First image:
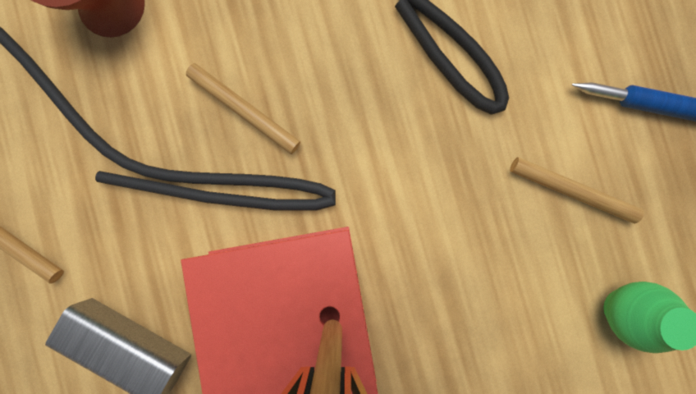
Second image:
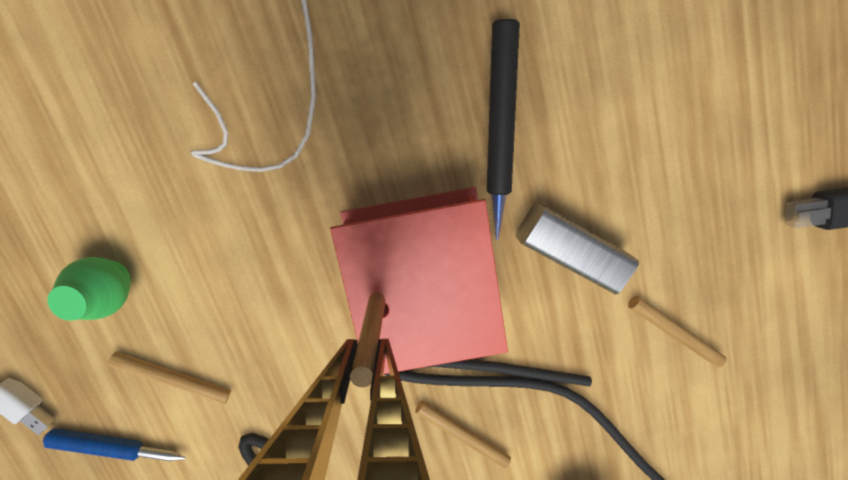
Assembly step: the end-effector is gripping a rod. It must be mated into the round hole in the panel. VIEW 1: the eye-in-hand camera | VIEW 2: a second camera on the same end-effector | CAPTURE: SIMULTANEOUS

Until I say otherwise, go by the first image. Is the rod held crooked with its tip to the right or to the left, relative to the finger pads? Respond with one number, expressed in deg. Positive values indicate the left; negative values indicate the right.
0
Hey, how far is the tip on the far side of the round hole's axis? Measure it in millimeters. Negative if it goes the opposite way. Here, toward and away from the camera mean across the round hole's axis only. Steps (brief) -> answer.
The first image: tip at x=332, y=329, round hole at x=329, y=317
The second image: tip at x=377, y=300, round hole at x=380, y=310
Let g be the gap along the axis, d the offset away from the first image's camera, and s the offset to the right in the first image
s ≈ 1.9 mm
In the first image it looks 4.3 mm out along the axis: 0.26 g + 0.96 d - 0.02 s = 4.3
In the second image it looks -4.0 mm out along the axis: 0.41 g - 0.91 d + 0.01 s = -4.0
Solving: g = 0.1 mm, d = 4.5 mm
Answer: 4.5
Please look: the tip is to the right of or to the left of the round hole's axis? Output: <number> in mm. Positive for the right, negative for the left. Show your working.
Tip at x=332, y=329, round hole at x=329, y=317
Gap along the axis ≈ 0.2 mm
Pushed straight in, it lands at x=332, y=329
Its miss has a component of 5.0 px to the right
Scale that way ≈ 2.59 px/mm
Offset = 5.0 / 2.59 = 1.9 mm
Answer: 1.9
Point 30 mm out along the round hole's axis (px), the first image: x=324, y=343
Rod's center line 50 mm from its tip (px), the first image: x=325, y=387
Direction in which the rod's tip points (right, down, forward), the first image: [0.00, 0.04, 1.00]
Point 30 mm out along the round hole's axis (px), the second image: x=374, y=342
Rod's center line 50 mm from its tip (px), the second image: x=365, y=358
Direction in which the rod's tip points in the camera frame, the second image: [-0.02, -0.27, 0.96]
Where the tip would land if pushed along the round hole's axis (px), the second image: x=377, y=300
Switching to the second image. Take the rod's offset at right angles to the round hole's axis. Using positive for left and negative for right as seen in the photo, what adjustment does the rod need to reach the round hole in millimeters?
-2.0 mm
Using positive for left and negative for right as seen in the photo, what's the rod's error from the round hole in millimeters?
+2.0 mm
